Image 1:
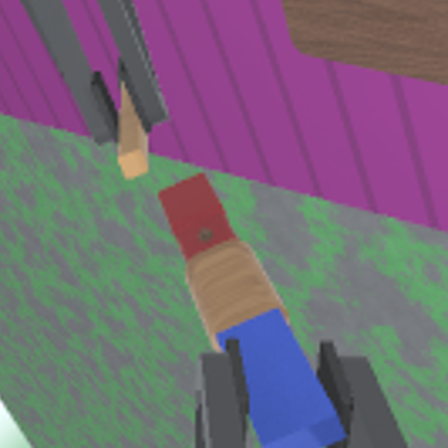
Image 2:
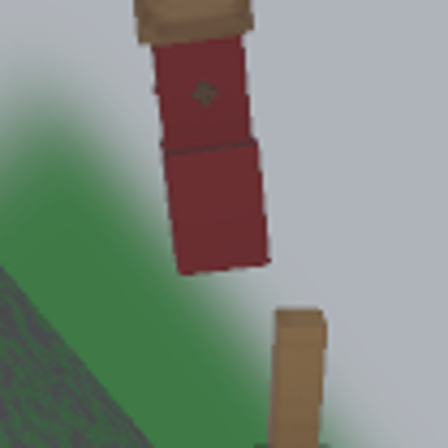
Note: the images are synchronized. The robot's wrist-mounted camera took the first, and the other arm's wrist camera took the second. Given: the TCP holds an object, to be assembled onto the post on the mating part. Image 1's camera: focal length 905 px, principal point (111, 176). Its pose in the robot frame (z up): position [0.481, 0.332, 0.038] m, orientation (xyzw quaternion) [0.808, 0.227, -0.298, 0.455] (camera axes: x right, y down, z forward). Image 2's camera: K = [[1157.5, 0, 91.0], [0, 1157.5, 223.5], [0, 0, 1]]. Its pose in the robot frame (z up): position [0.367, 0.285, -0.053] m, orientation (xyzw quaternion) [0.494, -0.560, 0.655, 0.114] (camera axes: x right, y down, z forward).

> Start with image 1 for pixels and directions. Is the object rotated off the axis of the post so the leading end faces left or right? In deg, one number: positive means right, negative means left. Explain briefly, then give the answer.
Leading end at (188, 202)
50 mm back along its center line: (243, 315)
If it were straight, that would be at (203, 310)
The difference has a component of 40.3 px right
At about 5.23 px/mm, that's 40.3 / 5.23 = 7.7 mm
Its tail end leans asin(7.7 / 50) = 9° that way, so its leading end points left
Answer: -9
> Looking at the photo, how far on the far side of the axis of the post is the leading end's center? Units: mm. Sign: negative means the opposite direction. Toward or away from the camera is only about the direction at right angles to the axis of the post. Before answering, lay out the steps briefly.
Image 1: leading end at (188, 202), post at (133, 164)
Image 2: leading end at (220, 258), post at (300, 317)
Let g be the gap along the axis, d the offset away from image 1's camera, and s the offset to the right in image 1
s ≈ 12.8 mm
In image 1 it looks 9.0 mm out along the axis: 0.37 g + 0.93 d - 0.07 s = 9.0
In image 2 it looks 7.3 mm out along the axis: 0.91 g + 0.41 d + 0.05 s = 7.3
Solving: g = 3.1 mm, d = 9.4 mm
Answer: 9.4
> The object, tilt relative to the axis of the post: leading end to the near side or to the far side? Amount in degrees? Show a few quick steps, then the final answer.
Leading end at (188, 202)
50 mm back along its center line: (243, 315)
If it were straight, that would be at (203, 310)
The difference has a component of 10.0 px to the far side
At about 4.54 px/mm, that's 10.0 / 4.54 = 2.2 mm
Its tail end leans asin(2.2 / 50) = 3° that way, so its leading end points to the near side
Answer: Near side, 3°
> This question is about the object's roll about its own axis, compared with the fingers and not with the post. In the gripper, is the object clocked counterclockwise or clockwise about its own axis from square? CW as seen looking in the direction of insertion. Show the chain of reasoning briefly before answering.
Across its leading end, its midline runs from (165, 212) to (212, 191)
Square in the fingers, that would run from (163, 203) to (214, 201)
So it's rolled about 24° counterclockwise
Answer: Counterclockwise
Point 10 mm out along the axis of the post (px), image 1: (133, 180)
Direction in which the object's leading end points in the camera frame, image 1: [-0.13, -0.41, 0.90]
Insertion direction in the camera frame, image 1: [0.02, -0.38, 0.92]
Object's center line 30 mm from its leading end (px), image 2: (196, 43)
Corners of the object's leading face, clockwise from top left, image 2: (172, 251), (258, 240), (271, 265), (178, 277)
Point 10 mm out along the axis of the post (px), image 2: (305, 245)
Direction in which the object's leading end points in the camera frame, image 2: [0.13, 0.96, 0.26]
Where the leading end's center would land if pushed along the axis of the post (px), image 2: (219, 278)
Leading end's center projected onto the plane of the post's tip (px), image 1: (188, 197)
